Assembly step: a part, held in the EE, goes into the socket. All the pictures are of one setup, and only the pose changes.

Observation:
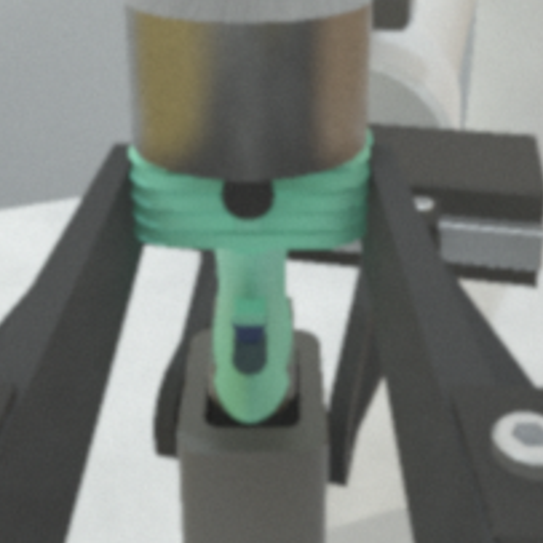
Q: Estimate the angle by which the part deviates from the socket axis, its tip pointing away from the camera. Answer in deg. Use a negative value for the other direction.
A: 0

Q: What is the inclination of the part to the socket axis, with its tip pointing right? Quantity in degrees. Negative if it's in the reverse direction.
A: 0

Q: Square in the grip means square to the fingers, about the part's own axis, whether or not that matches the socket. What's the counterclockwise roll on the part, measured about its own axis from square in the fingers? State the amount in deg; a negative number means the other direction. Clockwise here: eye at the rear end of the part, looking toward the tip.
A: 0

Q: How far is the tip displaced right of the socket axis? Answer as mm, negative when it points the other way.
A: 0

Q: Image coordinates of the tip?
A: (253, 382)

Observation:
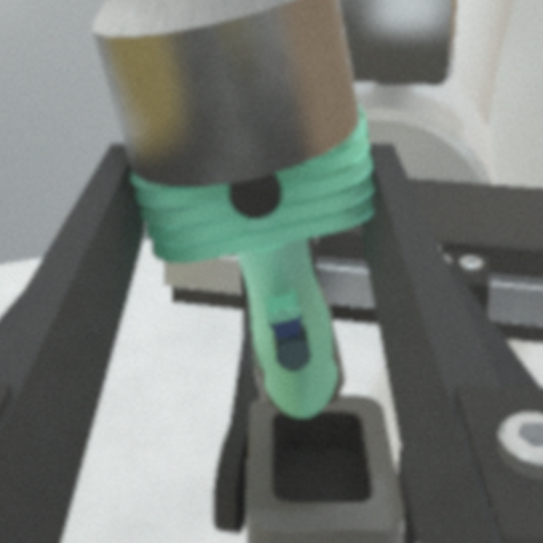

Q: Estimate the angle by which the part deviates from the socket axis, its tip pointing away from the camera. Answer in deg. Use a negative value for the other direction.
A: +4

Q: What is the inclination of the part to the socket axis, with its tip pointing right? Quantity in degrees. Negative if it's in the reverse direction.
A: +12

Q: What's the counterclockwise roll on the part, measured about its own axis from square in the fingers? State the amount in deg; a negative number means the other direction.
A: +4

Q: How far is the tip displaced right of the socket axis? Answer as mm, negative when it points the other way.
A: -3

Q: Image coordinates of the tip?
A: (303, 378)
